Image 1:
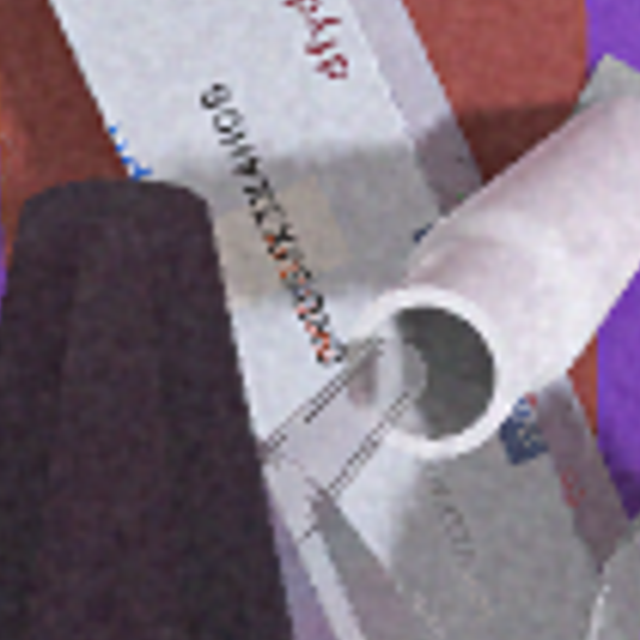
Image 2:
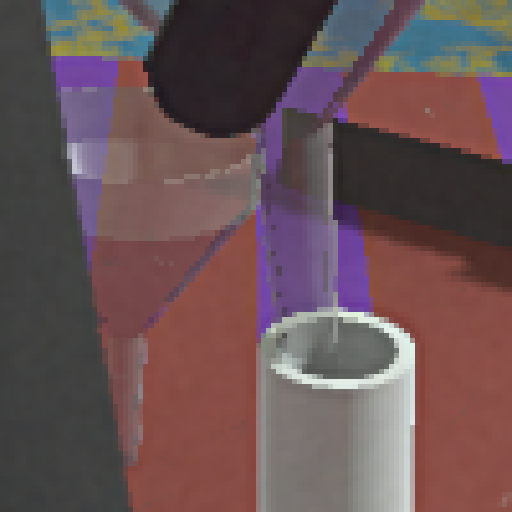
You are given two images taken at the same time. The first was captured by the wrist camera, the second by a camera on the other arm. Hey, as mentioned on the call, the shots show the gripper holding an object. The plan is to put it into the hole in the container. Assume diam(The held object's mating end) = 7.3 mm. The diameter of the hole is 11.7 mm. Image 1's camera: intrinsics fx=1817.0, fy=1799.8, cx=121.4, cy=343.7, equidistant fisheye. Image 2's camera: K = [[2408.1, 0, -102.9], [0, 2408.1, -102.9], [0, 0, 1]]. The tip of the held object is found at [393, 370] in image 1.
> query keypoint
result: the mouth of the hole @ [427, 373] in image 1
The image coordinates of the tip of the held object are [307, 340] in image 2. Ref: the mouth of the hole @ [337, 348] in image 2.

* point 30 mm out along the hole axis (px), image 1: [312, 492]
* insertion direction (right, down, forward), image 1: [0.41, -0.26, 0.87]
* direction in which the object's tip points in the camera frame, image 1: [0.47, -0.36, 0.81]
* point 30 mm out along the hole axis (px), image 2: [341, 62]
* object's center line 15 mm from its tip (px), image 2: [297, 210]
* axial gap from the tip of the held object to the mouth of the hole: 0.6 mm
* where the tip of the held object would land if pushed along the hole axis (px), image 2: [307, 345]
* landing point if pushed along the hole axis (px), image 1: [395, 368]
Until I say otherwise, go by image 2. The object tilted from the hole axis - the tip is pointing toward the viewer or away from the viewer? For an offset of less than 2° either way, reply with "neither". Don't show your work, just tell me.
away
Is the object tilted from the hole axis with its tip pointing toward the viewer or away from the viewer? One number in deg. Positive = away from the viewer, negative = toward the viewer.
7
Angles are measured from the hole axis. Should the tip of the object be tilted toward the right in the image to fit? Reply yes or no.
no
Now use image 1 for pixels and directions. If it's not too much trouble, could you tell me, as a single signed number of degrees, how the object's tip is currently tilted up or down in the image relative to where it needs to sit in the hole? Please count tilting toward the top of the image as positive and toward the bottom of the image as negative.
+7°
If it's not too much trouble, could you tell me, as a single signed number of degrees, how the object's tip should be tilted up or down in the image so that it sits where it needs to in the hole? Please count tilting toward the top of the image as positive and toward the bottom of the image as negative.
-7°
